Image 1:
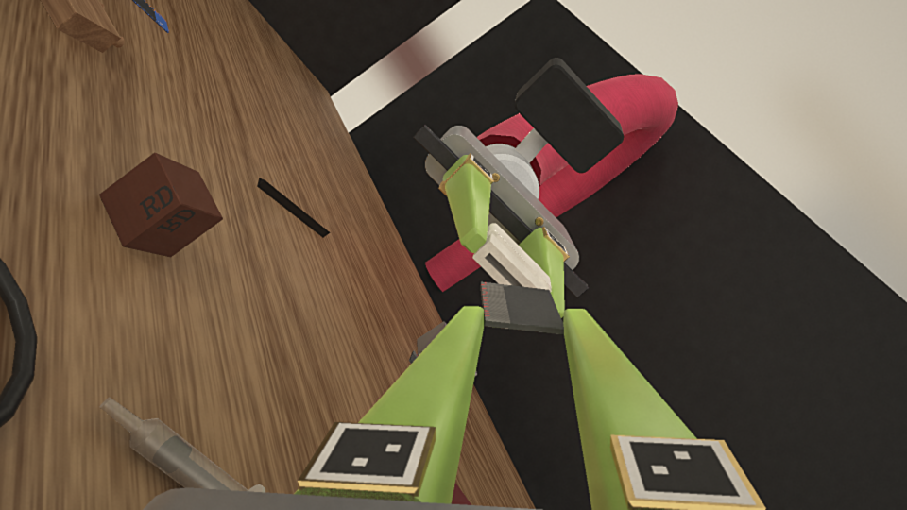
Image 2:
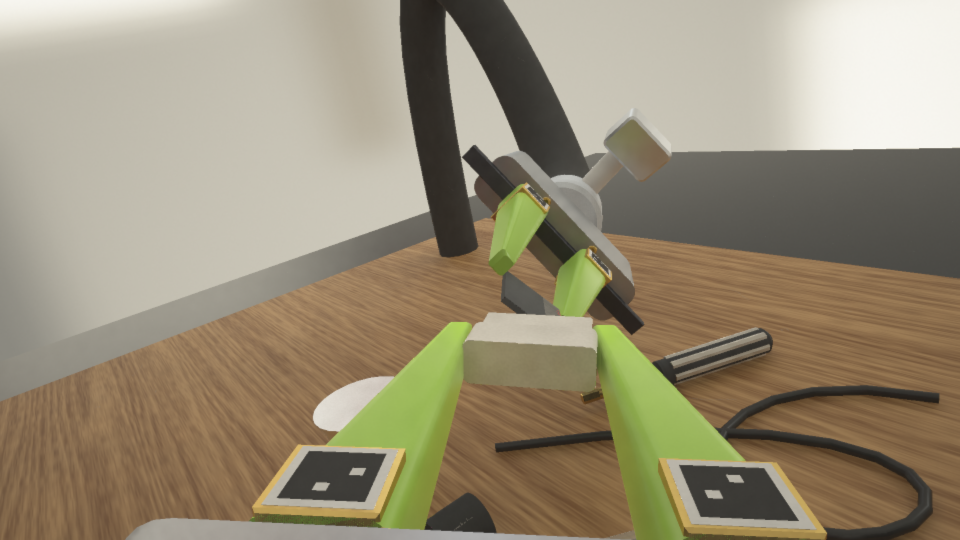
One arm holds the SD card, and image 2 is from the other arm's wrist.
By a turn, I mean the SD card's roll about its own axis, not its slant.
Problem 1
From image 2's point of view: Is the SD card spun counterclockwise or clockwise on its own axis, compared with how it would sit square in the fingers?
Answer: counterclockwise
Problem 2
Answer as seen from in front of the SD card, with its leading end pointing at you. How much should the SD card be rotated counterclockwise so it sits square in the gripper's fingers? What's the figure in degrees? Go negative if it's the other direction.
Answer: -8
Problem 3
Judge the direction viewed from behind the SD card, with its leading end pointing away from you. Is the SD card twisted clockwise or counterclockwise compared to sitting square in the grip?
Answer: clockwise
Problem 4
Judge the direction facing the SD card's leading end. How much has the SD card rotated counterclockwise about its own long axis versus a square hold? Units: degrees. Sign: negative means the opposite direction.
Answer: 8
